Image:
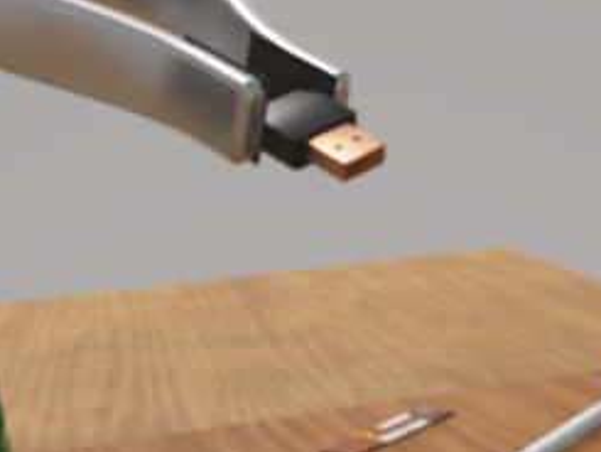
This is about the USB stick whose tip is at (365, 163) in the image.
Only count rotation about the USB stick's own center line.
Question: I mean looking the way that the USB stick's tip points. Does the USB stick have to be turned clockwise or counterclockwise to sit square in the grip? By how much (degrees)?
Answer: 14 degrees counterclockwise

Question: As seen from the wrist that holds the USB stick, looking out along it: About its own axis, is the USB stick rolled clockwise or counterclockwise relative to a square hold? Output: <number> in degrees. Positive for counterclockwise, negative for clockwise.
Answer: -14

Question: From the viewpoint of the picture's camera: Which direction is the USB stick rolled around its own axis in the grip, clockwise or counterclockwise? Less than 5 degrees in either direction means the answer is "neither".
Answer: Counterclockwise

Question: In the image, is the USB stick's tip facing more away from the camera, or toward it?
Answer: Toward
